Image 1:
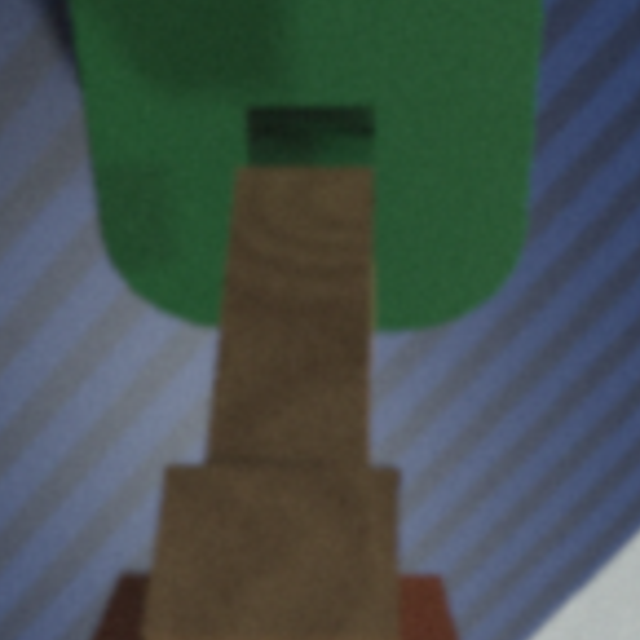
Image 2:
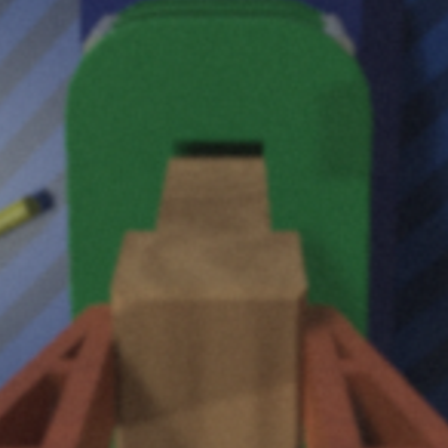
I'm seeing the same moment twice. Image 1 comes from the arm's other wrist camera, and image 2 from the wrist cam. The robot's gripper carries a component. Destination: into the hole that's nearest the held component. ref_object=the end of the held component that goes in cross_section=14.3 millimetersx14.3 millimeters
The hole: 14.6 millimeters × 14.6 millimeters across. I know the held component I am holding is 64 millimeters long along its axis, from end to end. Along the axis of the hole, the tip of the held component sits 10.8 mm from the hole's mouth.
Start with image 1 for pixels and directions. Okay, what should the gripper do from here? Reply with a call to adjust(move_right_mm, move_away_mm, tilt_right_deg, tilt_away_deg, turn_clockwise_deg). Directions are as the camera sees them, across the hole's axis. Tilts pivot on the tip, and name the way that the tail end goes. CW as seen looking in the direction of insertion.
adjust(-0.1, 0.0, 0, 0, 0)
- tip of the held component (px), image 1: (307, 220)
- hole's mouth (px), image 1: (310, 159)
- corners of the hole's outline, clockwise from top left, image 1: (241, 105), (375, 106), (375, 210), (247, 209)
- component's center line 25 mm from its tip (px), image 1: (296, 384)
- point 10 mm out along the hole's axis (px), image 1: (306, 215)
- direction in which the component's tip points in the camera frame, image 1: [0.01, -0.67, 0.74]
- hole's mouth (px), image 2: (218, 184)
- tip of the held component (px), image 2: (216, 203)
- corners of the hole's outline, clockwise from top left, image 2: (173, 140), (263, 140), (263, 227), (174, 227)
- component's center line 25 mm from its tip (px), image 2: (214, 257)
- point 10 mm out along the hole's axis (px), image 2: (217, 202)
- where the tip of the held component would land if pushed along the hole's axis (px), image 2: (218, 184)
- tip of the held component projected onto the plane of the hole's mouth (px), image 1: (310, 159)
